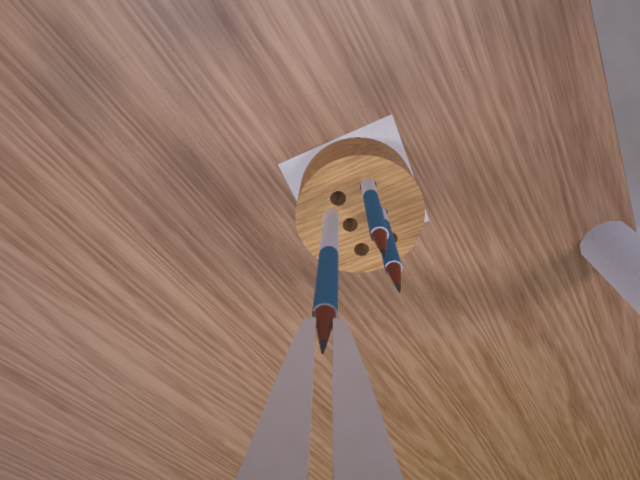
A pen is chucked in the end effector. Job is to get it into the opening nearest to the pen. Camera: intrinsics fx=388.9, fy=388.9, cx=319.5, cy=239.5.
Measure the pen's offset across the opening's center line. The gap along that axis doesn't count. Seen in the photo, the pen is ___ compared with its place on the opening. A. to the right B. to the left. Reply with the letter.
B
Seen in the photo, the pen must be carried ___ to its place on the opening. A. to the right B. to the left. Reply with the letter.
A
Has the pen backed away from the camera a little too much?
Yes
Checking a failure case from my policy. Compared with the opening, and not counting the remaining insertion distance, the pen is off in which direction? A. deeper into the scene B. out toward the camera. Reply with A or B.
A
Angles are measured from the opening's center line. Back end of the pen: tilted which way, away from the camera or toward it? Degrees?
Toward the camera, 6°
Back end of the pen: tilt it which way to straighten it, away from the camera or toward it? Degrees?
Away from the camera, 6°
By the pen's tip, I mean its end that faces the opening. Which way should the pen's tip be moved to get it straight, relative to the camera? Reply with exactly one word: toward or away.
toward
